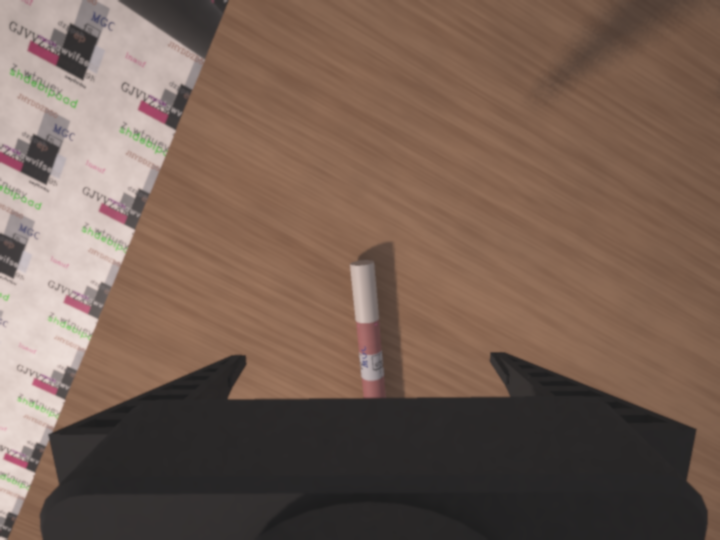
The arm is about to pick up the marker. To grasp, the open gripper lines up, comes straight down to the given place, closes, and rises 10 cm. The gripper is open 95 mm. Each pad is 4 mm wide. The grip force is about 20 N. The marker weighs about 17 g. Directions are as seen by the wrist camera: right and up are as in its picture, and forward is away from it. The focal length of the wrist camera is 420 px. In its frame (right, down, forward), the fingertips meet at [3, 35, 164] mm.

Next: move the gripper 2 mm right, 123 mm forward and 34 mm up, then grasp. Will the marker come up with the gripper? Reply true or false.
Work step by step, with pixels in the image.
Open fingertips: [297, 272] and [436, 270]
Their height above the table: 4 mm
Way in: clear.
The fingers overlap it by 12 mm from their tips.
Width at the pads: 15 mm
Once gripped, the pads press on it head-on.
Weight: about 17 g
Center of mass: [371, 358], 63 mm horizontally from the middle of where it's gripped
The pads can hold that.
Answer: true

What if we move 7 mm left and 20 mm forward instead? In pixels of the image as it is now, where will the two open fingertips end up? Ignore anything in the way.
[243, 349] and [459, 347]

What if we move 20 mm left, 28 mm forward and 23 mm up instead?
[219, 296] and [426, 293]
